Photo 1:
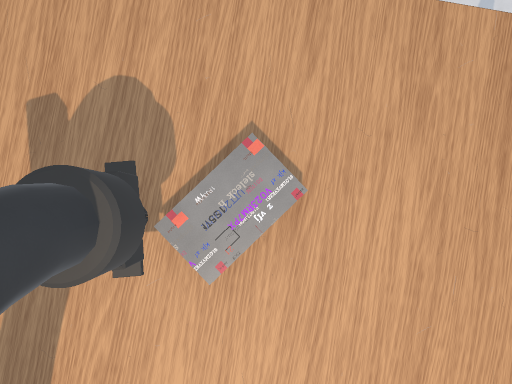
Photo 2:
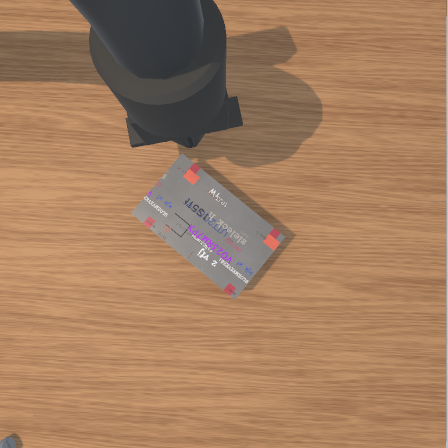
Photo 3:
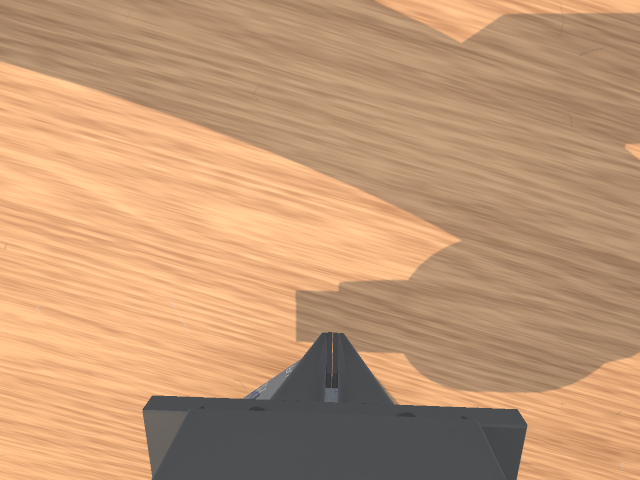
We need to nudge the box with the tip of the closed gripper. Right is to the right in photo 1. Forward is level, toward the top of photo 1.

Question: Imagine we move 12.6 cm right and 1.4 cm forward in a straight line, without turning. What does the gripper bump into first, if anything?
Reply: The box
